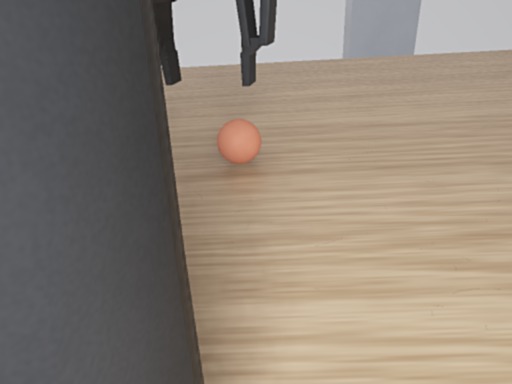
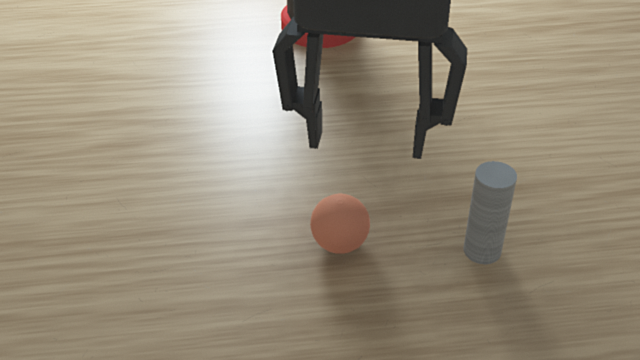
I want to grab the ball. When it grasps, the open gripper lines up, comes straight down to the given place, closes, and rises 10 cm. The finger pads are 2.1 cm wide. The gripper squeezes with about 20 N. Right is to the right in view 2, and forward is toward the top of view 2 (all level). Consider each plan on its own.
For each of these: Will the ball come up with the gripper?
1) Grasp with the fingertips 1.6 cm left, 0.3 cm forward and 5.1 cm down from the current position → No.
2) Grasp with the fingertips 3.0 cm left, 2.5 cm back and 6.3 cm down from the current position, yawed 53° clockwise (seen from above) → Yes.
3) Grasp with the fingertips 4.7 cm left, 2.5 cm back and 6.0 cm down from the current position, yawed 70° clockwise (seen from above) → No.
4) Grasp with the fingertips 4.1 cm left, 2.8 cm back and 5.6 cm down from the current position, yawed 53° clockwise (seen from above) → No.
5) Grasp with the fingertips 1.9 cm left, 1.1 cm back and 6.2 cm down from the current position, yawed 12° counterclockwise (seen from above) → Yes.
